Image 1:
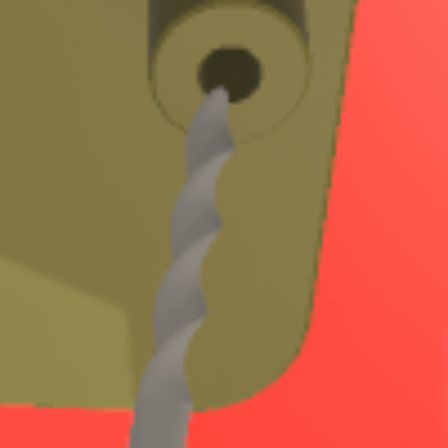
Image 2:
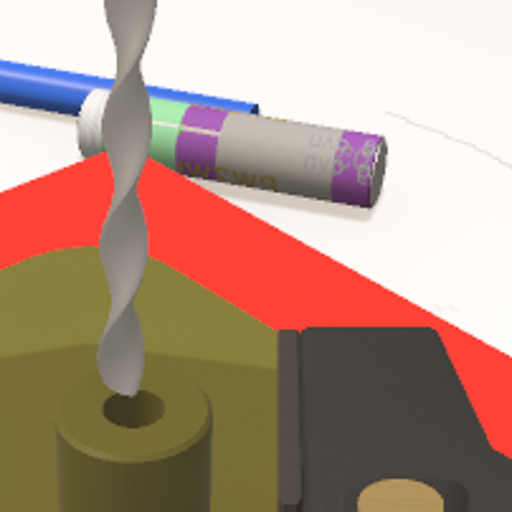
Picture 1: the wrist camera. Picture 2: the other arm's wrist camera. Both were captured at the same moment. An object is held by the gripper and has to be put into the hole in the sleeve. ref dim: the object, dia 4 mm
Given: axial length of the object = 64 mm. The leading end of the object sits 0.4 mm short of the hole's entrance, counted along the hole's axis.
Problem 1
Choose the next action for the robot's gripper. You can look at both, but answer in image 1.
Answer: Swing the object's tail end 7.6° to the right and 4.1° toward the viewer, pivoting on its leading end. Shift the object 1.1 mm to the right and 2.6 mm toward the viewer. Then guide it straight in.
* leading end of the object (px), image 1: [217, 106]
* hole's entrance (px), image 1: [229, 74]
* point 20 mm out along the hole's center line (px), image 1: [236, 218]
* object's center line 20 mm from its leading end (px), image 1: [188, 267]
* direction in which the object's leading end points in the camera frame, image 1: [0.17, -0.75, 0.64]
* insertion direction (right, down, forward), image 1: [0.05, -0.70, 0.71]
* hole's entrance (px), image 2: [133, 408]
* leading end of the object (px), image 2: [119, 386]
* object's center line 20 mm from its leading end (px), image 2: [126, 158]
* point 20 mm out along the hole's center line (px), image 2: [131, 193]
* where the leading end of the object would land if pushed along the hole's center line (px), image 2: [119, 390]
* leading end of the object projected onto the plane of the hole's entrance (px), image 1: [217, 104]

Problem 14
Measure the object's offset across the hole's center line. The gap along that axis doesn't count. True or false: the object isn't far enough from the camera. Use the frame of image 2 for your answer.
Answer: False

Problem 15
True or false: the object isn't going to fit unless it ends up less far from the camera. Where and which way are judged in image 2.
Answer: True
